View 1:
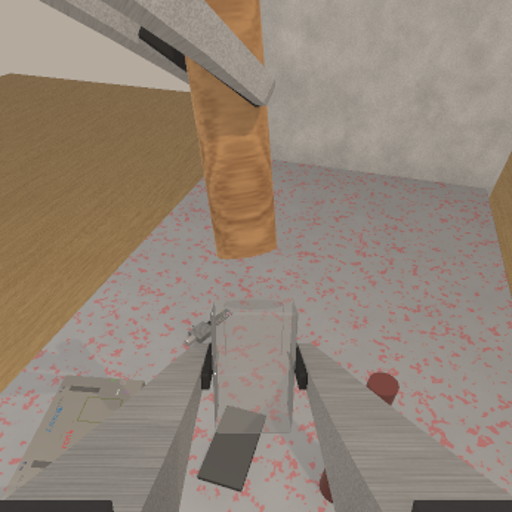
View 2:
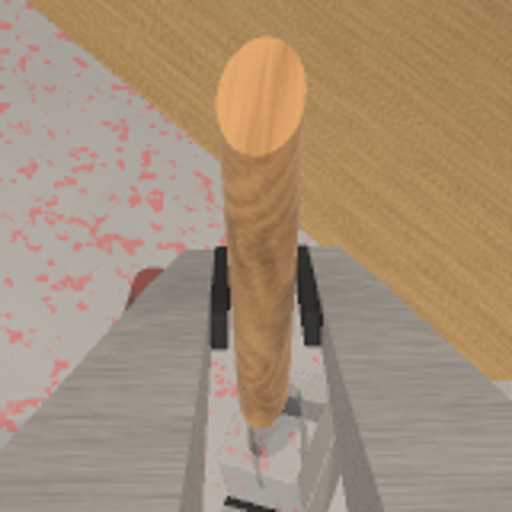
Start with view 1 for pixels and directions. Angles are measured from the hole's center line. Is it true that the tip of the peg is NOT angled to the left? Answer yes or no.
yes

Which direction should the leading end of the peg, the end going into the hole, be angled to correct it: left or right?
left

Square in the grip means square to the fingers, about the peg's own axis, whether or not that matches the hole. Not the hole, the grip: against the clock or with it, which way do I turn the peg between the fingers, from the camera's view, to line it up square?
against

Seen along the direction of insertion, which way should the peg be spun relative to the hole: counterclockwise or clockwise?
It should be spun clockwise.

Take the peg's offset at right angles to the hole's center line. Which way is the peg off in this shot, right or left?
It's off to the left.

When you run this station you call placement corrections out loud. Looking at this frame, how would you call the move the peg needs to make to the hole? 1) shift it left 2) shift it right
2

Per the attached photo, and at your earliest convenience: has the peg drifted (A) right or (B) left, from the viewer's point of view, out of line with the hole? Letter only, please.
B

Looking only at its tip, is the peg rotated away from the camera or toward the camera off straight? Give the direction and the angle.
Away from the camera, 10°
